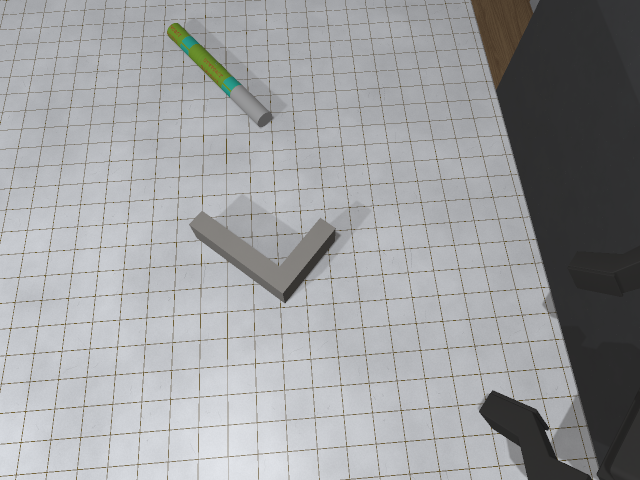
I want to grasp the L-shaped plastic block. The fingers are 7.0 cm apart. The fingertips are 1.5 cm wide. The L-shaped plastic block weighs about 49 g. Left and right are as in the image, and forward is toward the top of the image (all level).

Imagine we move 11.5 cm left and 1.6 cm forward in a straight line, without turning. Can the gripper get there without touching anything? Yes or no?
Yes
